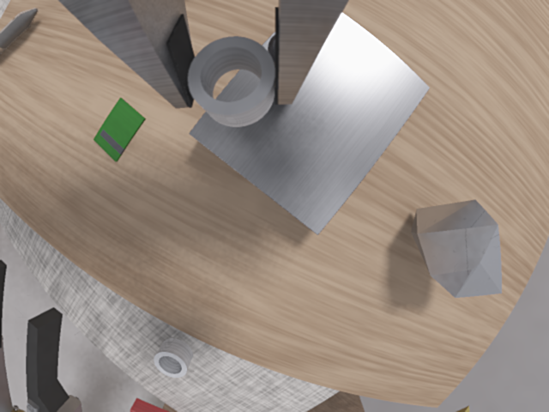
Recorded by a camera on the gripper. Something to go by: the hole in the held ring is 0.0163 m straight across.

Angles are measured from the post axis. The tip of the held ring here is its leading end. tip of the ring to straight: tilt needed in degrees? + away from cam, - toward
+3°
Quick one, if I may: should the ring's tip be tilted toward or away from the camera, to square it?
Away
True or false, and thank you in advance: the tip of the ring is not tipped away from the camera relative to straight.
True
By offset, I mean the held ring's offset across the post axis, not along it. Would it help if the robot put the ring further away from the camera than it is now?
Yes
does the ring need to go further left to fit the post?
no
